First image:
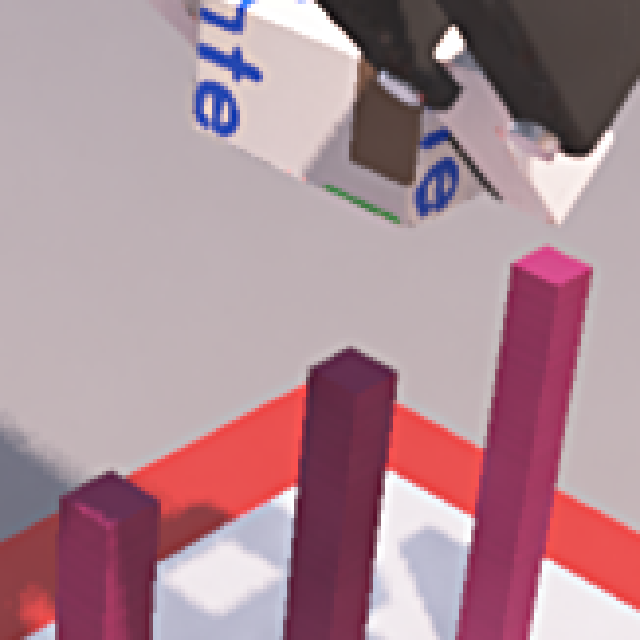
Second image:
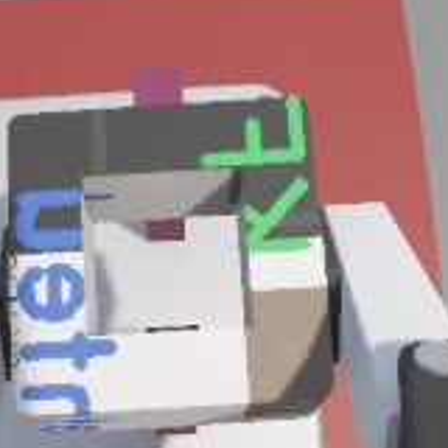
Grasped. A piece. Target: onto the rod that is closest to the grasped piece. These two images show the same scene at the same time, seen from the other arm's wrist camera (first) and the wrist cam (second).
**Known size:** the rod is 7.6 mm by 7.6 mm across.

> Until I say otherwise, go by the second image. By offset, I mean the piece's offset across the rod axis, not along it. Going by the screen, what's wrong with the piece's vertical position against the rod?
It's high
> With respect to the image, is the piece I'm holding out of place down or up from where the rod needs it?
up
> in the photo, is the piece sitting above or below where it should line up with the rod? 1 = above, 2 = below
1
